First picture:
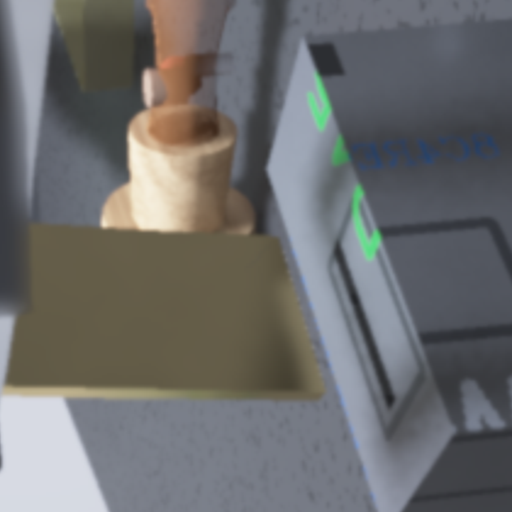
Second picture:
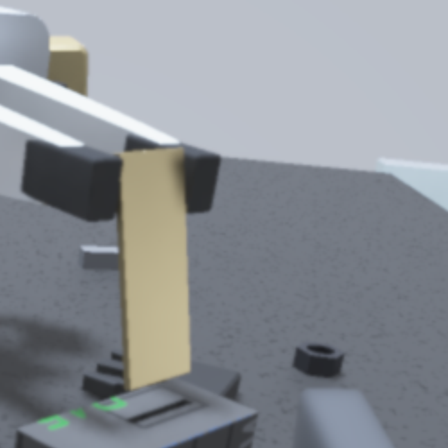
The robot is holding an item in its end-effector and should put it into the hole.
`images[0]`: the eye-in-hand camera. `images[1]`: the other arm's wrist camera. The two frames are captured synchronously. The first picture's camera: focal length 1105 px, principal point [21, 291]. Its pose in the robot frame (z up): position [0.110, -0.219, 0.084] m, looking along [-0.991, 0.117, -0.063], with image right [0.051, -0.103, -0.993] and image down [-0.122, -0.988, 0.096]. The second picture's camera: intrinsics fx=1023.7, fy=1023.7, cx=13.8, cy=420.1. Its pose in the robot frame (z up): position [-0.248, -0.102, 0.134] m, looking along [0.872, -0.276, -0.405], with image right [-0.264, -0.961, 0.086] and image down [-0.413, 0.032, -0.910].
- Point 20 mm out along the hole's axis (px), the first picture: [208, 336]
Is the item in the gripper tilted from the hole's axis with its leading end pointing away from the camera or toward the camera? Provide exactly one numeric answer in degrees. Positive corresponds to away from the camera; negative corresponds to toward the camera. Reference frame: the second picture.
-7.7
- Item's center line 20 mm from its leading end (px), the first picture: [150, 310]
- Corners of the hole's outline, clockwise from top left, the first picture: [338, 237], [396, 399], [388, 412], [333, 252]
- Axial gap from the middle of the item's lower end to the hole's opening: 8.3 mm
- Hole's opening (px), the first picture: [362, 321]
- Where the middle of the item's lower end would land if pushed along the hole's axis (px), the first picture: [362, 308]
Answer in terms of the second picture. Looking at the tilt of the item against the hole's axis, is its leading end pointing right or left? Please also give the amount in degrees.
Right, 10.6 deg
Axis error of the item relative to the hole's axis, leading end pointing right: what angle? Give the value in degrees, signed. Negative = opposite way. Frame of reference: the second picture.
10.6
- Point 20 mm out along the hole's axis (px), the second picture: [171, 337]
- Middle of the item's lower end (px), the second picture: [158, 380]
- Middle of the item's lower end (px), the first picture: [299, 315]
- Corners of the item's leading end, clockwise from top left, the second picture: [124, 389], [183, 371], [190, 372], [130, 390]
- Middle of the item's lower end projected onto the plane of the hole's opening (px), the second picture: [153, 410]
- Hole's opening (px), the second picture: [159, 411]
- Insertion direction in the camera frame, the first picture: [0.99, -0.10, 0.06]
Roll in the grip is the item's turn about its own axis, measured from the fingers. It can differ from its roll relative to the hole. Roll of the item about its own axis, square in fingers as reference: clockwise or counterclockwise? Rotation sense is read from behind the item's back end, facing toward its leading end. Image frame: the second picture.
Counterclockwise
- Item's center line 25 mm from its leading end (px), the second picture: [154, 282]
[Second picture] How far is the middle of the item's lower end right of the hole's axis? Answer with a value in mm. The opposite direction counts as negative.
-1.6
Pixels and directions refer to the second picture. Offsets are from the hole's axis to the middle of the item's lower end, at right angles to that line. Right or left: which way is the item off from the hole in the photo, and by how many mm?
Left, 1.6 mm
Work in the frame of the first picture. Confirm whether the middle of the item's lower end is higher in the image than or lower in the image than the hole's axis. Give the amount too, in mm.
Higher, 1.6 mm
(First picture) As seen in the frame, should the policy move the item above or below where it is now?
Below
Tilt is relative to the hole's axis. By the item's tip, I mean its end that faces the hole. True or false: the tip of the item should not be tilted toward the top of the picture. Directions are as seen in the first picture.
False
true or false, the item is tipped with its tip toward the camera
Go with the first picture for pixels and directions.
false
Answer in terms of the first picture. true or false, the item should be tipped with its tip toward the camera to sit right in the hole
true
